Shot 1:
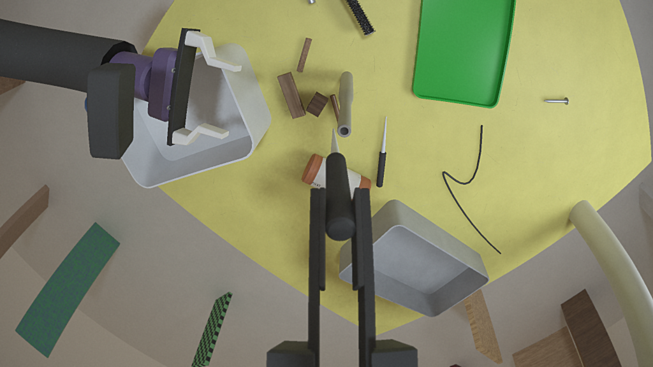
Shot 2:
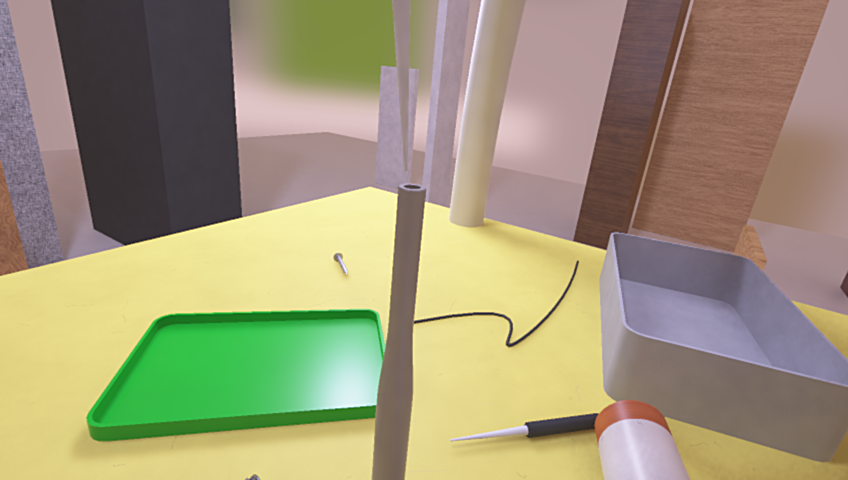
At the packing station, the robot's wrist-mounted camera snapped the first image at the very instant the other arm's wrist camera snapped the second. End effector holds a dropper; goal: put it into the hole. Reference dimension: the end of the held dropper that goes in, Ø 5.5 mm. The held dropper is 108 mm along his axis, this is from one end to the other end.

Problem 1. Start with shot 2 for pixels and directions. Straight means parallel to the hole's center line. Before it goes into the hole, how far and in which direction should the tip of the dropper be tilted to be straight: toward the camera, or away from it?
3° away from the camera

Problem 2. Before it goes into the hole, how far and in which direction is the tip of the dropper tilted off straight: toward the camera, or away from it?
3° toward the camera

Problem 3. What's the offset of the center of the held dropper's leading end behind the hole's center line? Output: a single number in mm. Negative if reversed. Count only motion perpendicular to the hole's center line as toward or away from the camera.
-7.8

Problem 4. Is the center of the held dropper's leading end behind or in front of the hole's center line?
In front

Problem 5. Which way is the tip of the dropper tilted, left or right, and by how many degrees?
Right, 6 degrees
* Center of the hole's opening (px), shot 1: [344, 131]
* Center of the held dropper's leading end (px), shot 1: [333, 129]
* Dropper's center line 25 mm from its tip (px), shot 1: [334, 141]
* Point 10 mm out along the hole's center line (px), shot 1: [343, 137]
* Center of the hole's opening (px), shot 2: [412, 186]
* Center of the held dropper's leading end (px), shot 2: [405, 171]
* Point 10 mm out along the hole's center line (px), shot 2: [414, 157]
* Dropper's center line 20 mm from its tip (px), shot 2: [404, 104]
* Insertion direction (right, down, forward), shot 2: [-0.10, 0.93, 0.34]
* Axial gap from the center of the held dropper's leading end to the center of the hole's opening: 6.9 mm
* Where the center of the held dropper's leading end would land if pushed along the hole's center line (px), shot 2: [404, 192]
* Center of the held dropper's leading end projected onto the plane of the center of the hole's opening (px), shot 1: [333, 125]
